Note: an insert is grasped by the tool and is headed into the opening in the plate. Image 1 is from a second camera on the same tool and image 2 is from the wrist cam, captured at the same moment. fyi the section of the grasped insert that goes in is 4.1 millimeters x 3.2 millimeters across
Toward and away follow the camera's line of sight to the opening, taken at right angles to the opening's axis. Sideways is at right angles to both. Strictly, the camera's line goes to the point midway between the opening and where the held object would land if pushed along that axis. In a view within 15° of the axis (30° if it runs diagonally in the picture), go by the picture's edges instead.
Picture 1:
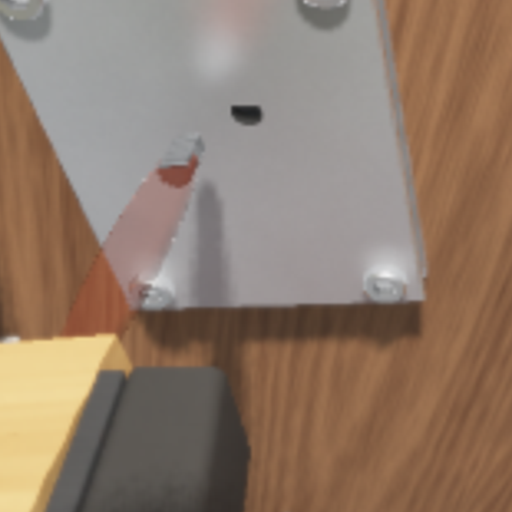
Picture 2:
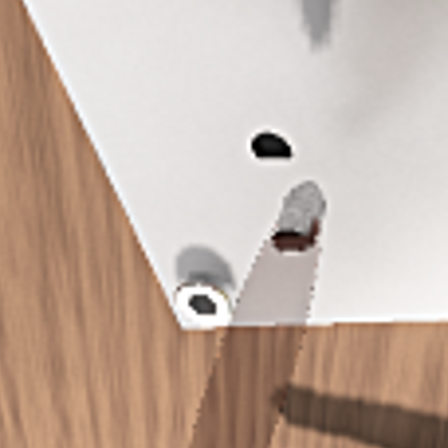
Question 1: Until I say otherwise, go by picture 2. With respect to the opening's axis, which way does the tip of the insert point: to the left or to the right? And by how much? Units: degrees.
left, 4 degrees

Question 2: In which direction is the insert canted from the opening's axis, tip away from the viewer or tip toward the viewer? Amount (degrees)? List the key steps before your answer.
If it were straight, the insert would be seen about 38° from end-on
It's seen about 44° from end-on
Its rear end leans 44 - 38 = 6° away from the viewer, so its tip points toward the viewer
Answer: toward, 6 degrees
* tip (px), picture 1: (193,136)
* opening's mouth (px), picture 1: (246,113)
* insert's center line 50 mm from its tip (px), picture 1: (46,423)
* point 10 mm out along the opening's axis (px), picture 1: (231,160)
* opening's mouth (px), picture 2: (271,149)
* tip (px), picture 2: (311,186)
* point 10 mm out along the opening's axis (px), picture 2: (244,201)
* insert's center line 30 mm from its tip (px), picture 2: (240,408)
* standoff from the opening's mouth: 6.1 mm
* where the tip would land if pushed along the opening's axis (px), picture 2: (325,155)
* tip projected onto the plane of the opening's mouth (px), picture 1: (203,108)
